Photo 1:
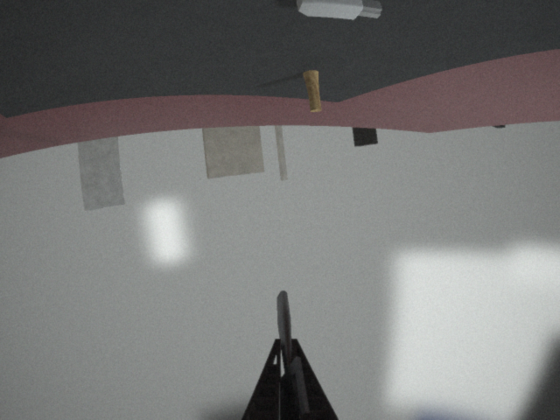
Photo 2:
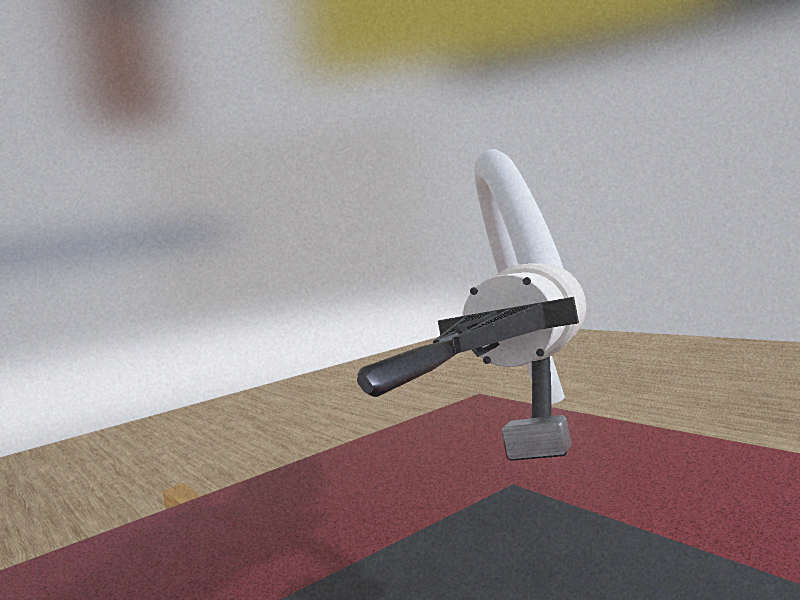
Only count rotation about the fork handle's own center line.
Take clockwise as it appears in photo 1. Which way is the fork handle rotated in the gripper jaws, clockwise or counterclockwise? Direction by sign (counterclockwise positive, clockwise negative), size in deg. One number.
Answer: -30
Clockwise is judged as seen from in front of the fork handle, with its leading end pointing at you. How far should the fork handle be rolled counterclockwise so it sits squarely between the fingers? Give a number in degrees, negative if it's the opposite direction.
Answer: -30
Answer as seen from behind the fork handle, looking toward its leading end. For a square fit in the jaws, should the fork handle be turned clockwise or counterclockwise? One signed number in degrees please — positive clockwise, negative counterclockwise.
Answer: -30
